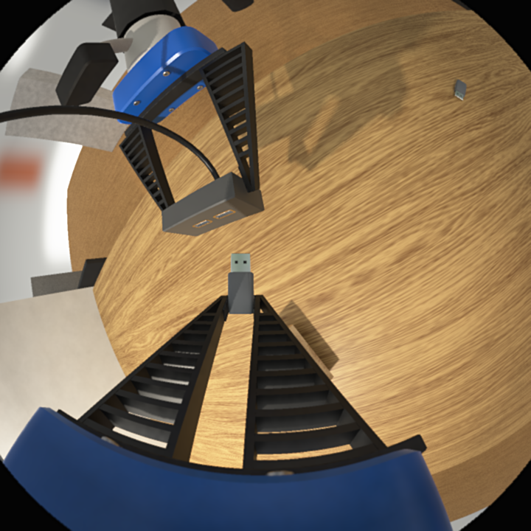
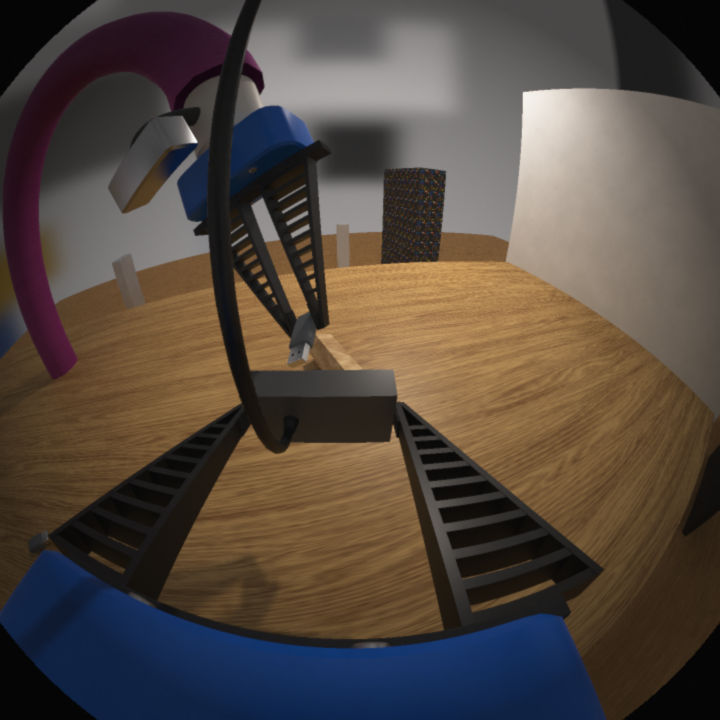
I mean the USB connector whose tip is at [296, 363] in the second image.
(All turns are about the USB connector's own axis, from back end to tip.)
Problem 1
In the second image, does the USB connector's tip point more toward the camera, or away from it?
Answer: toward

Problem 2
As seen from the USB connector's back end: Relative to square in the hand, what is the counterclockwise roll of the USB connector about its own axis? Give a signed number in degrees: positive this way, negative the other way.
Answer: -5
